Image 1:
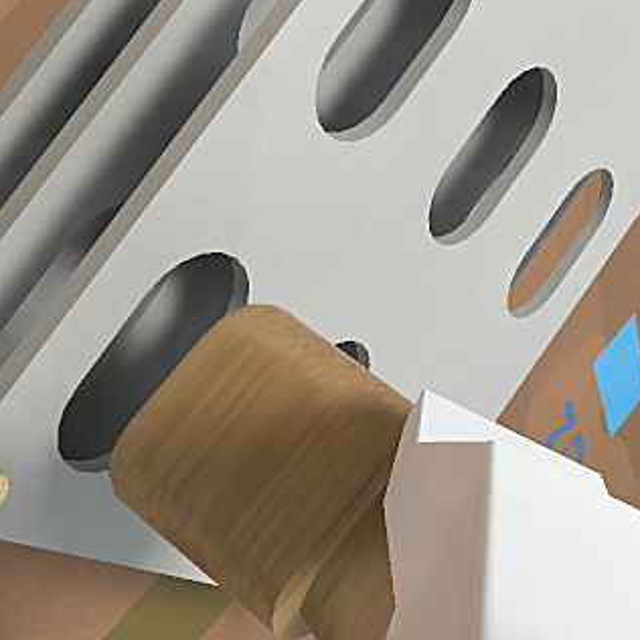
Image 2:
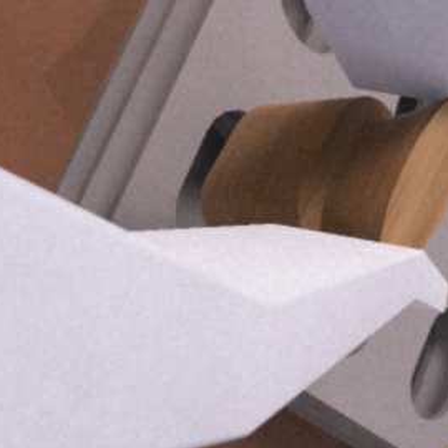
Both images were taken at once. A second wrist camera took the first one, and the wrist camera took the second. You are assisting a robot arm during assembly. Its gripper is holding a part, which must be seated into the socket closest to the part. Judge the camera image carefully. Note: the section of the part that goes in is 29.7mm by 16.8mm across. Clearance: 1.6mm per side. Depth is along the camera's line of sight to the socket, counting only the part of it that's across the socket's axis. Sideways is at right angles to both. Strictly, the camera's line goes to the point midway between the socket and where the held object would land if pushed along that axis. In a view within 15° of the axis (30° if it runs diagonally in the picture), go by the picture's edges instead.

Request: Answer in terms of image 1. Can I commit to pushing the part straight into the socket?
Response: No. Roll the part 5° counterclockwise, as seen from its rear end. Shift the part 3.4 mm to the far side. Then push it straight in.
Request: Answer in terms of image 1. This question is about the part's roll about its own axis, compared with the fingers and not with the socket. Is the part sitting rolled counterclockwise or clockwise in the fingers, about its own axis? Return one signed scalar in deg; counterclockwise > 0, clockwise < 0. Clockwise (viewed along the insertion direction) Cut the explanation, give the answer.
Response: -21
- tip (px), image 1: (199, 399)
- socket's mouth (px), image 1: (157, 363)
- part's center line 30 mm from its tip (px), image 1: (376, 540)
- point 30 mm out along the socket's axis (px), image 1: (328, 490)
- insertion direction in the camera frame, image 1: [-0.80, -0.49, 0.34]
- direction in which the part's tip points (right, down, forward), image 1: [-0.78, -0.52, 0.35]
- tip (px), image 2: (252, 180)
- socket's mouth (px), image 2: (232, 191)
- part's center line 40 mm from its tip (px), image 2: (403, 180)
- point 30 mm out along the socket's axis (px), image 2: (334, 189)
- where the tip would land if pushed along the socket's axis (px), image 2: (219, 181)
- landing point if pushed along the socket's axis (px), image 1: (141, 356)
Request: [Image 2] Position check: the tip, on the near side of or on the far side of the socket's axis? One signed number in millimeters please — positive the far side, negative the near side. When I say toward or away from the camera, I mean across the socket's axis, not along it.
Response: -2.8
